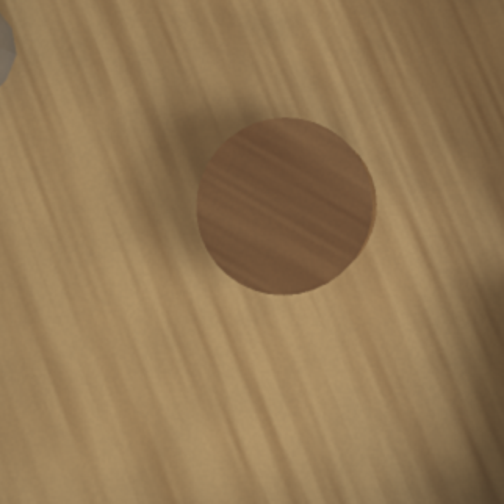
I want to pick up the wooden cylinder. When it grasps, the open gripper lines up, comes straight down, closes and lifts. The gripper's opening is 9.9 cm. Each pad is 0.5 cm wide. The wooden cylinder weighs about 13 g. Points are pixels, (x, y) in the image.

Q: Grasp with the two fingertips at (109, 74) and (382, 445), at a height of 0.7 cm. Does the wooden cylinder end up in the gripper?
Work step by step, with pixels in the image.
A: Way in: clear.
The fingers overlap it by 1.5 cm from their tips.
They meet a corner or a slope.
That's too steep for friction to hold.
Answer: No
